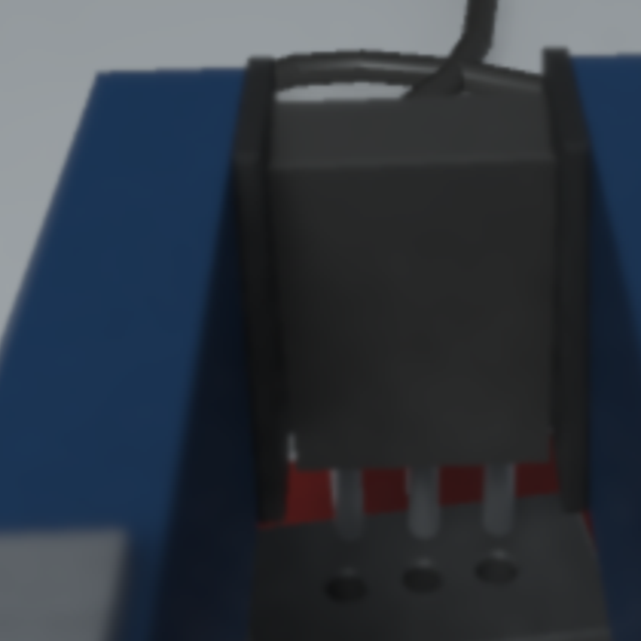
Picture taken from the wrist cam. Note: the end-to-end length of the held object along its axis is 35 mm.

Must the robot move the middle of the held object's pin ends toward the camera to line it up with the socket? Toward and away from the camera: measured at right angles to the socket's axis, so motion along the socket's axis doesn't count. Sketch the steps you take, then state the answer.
Tip at (424, 527), socket at (421, 576)
Gap along the axis ≈ 0.5 mm
Pushed straight in, it lands at (424, 532)
Its miss has a component of 43.6 px away from the camera
Scale that way ≈ 10.09 px/mm
Offset = 43.6 / 10.09 = 4.3 mm
Final answer: yes
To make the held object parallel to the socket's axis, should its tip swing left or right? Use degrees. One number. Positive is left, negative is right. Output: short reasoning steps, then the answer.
Tip at (424, 527)
30 mm back along its center line: (413, 194)
If it were straight, that would be at (432, 148)
The difference has a component of 18.4 px left
At about 16.73 px/mm, that's 18.4 / 16.73 = 1.1 mm
Its upper end leans asin(1.1 / 30) = 2° that way, so its tip points right
Final answer: 2
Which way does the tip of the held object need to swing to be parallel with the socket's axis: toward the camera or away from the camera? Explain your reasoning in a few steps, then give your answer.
Tip at (424, 527)
30 mm back along its center line: (413, 194)
If it were straight, that would be at (432, 148)
The difference has a component of 40.5 px toward the camera
At about 8.64 px/mm, that's 40.5 / 8.64 = 4.7 mm
Its upper end leans asin(4.7 / 30) = 9° that way, so its tip points away from the camera
Final answer: toward
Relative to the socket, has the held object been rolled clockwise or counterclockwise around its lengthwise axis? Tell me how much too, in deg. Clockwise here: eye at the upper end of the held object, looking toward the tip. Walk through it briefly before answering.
Across its tip, its midline runs from (336, 530) to (512, 523)
Matched to the socket, that would run from (337, 541) to (510, 512)
So it's rolled about 9° clockwise
Final answer: clockwise, 9°
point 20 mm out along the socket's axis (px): (427, 331)
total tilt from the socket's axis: 9°
